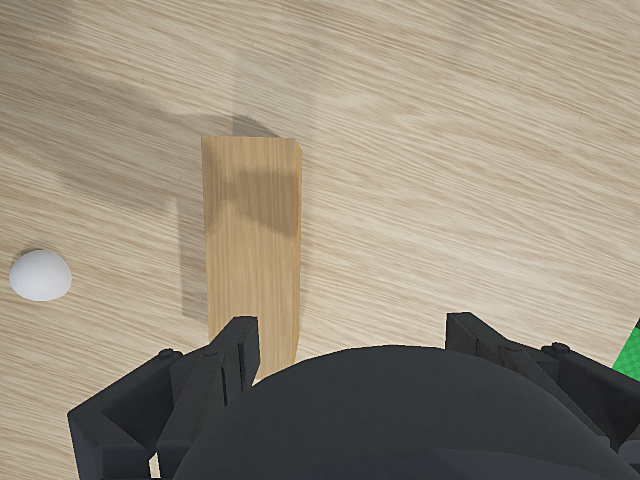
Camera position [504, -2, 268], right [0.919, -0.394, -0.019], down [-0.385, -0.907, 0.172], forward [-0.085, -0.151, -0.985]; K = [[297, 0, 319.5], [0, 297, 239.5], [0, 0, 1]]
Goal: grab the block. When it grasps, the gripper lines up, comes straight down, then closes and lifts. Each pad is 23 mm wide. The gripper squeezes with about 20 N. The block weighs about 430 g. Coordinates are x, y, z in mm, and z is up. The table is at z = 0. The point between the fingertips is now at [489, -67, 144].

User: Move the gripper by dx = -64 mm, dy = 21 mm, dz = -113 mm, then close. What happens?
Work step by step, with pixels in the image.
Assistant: Open fingertips: [209, 277] and [308, 274]
Their height above the table: 32 mm
Way in: clear.
The fingers overlap it by 33 mm from their tips.
Width at the pads: 62 mm
Once gripped, the pads press on it head-on.
Weight: about 430 g
Center of mass: [259, 256], 17 mm horizontally from the middle of where it's gripped
The pads can hold that.
Answer: It's held firmly, and lifts cleanly.
